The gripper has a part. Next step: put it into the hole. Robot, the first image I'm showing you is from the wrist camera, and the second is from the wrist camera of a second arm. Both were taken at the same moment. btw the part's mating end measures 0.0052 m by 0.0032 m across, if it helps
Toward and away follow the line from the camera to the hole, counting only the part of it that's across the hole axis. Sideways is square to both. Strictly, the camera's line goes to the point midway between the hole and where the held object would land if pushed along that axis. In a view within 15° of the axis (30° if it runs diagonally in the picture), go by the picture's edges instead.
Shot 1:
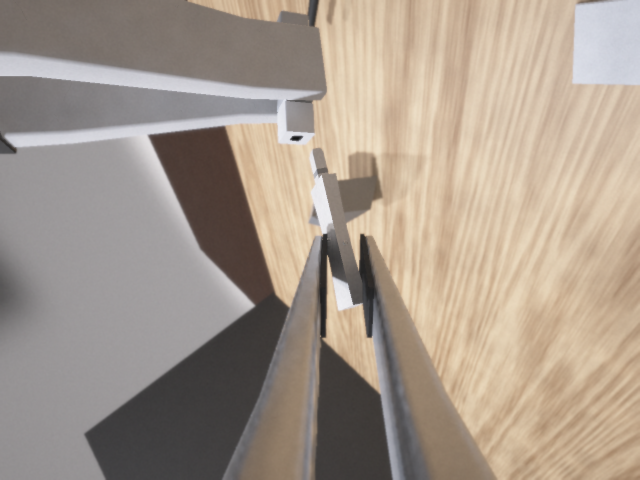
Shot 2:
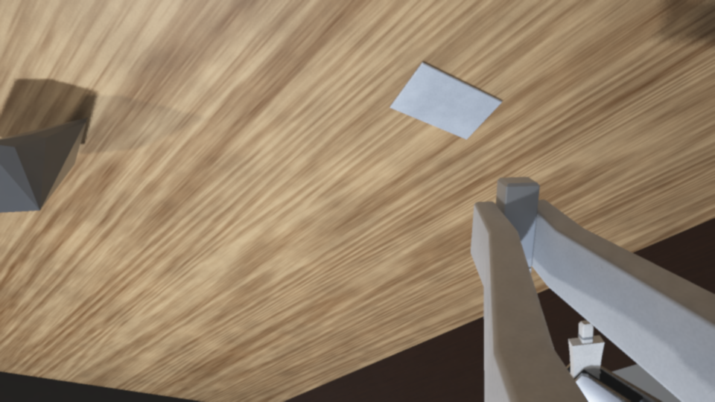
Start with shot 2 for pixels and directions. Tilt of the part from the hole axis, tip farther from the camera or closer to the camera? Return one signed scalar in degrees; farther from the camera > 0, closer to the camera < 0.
-11
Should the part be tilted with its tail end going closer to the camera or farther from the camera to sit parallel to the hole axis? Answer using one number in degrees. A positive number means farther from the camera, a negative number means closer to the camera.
-11
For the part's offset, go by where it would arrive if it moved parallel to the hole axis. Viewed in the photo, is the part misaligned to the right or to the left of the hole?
Right
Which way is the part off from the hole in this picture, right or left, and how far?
Right, 30.1 mm
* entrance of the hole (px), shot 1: [296, 138]
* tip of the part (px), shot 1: [315, 150]
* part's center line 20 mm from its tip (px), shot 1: [330, 216]
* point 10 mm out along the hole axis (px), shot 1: [297, 165]
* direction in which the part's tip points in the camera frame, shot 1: [-0.23, -0.95, 0.21]
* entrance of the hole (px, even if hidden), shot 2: [509, 287]
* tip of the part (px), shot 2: [586, 322]
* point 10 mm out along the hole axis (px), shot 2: [507, 309]
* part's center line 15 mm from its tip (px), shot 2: [585, 349]
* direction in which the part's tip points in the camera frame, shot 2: [-0.19, -0.89, -0.41]
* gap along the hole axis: 15.0 mm
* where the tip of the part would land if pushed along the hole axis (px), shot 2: [591, 289]
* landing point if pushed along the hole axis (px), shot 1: [312, 101]
